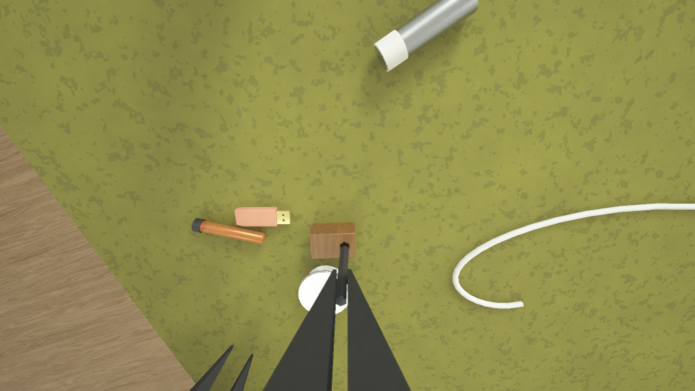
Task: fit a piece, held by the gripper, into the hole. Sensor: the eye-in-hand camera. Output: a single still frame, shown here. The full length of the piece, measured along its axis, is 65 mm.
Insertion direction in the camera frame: [0.00, -0.31, 0.95]
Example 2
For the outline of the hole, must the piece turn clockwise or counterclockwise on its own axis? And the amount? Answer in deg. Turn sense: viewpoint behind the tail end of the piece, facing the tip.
Unclear from this view: somewhere between 8° clockwise and 20° counterclockwise. A closer look or another angle would help.
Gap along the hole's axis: 2 mm
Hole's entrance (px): (344, 247)
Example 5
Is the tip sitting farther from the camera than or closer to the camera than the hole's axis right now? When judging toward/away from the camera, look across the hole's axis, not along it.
Farther
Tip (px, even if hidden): (344, 249)
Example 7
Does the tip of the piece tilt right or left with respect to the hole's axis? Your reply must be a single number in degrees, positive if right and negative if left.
2
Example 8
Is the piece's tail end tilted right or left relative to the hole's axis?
Left
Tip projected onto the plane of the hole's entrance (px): (344, 248)
